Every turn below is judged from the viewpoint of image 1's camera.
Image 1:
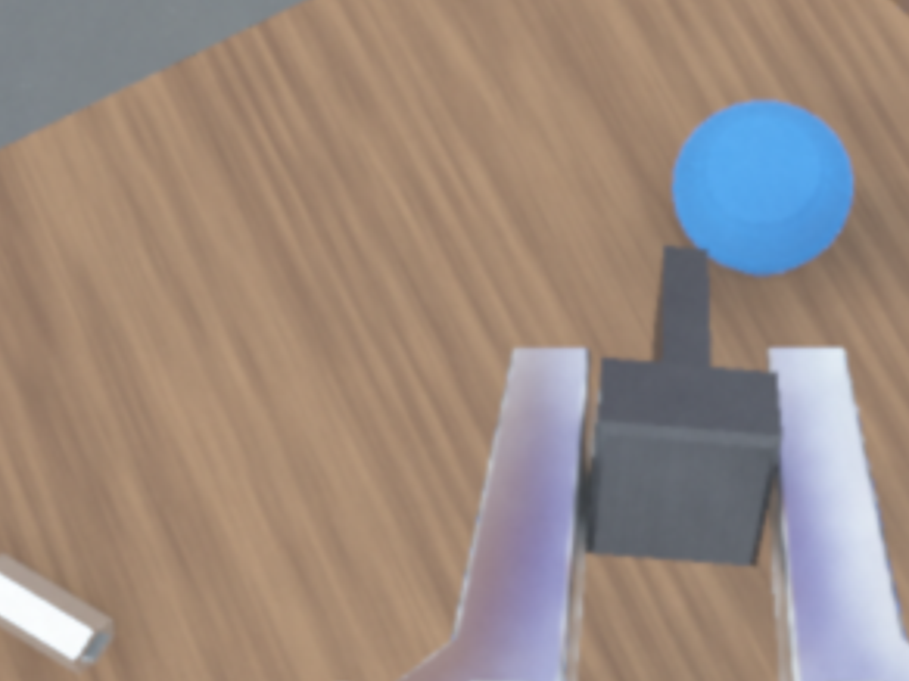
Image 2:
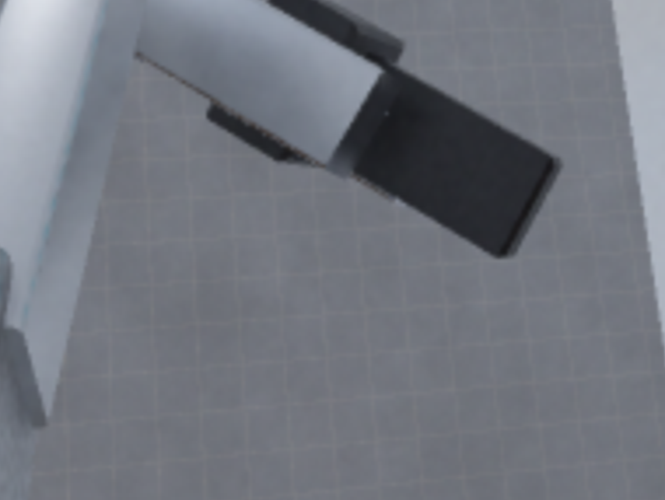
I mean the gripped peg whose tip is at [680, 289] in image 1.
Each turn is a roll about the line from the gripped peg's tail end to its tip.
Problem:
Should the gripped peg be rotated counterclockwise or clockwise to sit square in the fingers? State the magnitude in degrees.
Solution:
6.2° counterclockwise
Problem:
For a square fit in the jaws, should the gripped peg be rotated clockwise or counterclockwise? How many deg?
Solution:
6.2° counterclockwise
